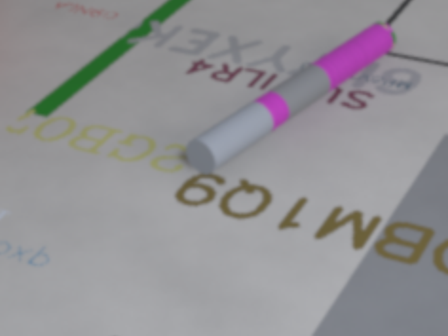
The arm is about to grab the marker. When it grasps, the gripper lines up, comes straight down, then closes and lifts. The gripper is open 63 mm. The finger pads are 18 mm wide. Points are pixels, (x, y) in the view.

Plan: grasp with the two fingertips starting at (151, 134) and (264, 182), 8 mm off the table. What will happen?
It's held firmly, and lifts cleanly.
